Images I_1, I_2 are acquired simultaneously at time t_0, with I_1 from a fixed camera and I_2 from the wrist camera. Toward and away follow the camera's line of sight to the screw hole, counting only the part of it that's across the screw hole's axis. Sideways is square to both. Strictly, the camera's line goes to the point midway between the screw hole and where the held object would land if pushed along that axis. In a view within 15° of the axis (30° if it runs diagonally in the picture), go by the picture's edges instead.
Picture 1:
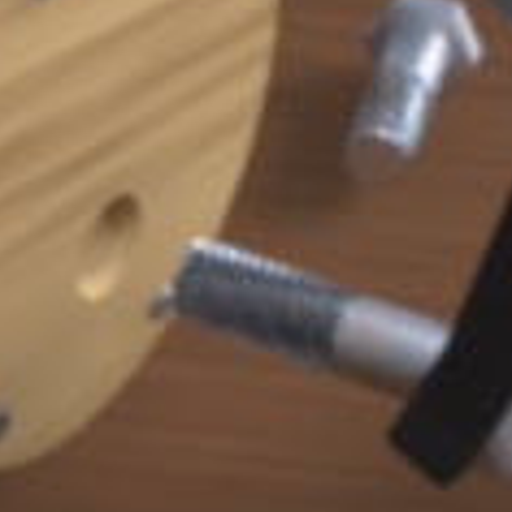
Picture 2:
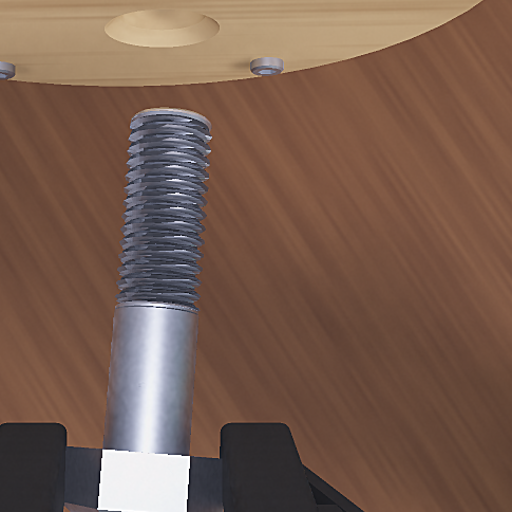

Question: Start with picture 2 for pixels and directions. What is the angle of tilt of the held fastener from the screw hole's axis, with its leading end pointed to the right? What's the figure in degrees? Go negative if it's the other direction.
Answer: 4.3

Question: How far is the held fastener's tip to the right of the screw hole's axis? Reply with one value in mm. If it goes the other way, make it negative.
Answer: 1.1

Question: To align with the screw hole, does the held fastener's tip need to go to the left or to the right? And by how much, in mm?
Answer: Left, 1.1 mm

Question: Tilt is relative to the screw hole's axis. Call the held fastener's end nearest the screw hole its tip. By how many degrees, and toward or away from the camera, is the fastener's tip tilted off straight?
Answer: 7.2 degrees, away from the camera.

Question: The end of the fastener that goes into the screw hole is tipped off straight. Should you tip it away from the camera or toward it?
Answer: toward

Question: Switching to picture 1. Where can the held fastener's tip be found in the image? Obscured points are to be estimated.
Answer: x=192, y=277

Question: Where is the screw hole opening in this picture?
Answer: x=109, y=246

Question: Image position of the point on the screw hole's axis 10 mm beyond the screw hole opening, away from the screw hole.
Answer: x=179, y=278

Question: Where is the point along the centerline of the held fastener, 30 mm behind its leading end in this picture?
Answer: x=410, y=358

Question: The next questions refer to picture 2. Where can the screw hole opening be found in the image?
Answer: x=162, y=29

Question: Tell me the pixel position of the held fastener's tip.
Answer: x=171, y=121

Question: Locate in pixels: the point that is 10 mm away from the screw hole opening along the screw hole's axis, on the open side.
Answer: x=162, y=112

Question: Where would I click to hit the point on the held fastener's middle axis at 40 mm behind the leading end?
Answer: x=145, y=464

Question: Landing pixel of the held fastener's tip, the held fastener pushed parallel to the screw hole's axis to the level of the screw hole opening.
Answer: x=171, y=28

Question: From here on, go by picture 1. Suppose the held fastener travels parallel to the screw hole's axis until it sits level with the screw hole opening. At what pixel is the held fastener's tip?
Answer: x=114, y=241

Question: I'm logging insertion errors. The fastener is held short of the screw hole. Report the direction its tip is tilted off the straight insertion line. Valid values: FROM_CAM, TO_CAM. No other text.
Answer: FROM_CAM

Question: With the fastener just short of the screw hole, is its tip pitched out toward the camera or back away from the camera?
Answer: Back away from the camera
